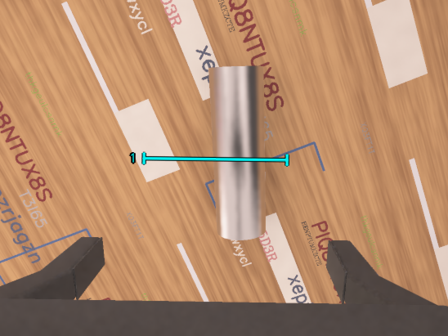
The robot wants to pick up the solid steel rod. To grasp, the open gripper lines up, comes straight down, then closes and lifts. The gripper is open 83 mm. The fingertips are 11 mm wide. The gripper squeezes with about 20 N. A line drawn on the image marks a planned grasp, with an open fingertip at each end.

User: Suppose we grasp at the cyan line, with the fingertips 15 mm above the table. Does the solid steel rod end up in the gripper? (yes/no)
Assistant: yes
